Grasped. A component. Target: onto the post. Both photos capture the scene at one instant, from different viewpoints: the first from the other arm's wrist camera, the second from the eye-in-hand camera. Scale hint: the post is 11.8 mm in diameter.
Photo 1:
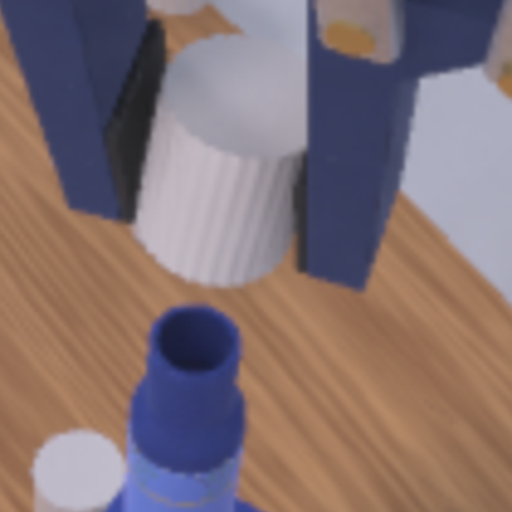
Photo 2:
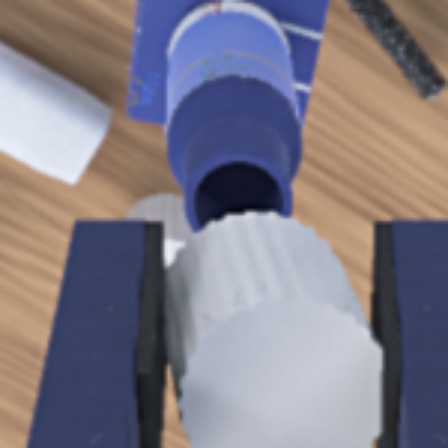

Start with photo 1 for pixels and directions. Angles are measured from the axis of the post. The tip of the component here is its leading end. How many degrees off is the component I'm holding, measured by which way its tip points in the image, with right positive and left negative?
-6°
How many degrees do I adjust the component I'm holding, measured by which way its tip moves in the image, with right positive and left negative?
6°
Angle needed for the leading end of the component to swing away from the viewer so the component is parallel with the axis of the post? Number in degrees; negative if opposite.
2
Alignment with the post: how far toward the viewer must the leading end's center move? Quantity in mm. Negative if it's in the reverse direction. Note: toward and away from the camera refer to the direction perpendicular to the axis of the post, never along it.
0
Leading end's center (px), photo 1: (213, 223)
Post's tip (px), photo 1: (195, 340)
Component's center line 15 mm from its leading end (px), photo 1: (236, 138)
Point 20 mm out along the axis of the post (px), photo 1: (204, 245)
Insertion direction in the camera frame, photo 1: [0.02, 0.41, 0.91]
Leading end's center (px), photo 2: (253, 301)
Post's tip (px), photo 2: (238, 203)
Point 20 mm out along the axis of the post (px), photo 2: (243, 280)
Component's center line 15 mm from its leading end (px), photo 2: (274, 363)
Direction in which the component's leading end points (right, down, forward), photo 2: [-0.13, -0.37, 0.92]
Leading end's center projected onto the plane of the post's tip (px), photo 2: (245, 204)
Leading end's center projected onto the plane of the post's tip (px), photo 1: (201, 343)
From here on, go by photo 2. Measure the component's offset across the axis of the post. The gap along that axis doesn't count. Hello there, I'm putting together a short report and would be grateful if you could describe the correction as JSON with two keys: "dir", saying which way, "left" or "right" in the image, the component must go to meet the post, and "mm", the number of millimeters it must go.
{"dir": "left", "mm": 1}
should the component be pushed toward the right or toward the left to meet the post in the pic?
toward the left
